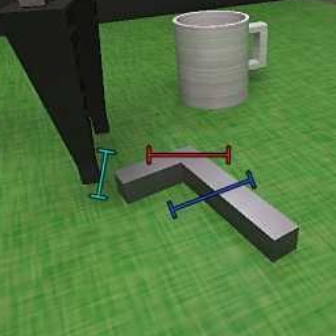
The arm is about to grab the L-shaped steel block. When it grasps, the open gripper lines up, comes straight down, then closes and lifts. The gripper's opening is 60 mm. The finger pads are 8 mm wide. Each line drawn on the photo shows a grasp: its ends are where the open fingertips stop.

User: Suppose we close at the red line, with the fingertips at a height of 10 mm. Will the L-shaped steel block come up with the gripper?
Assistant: No.
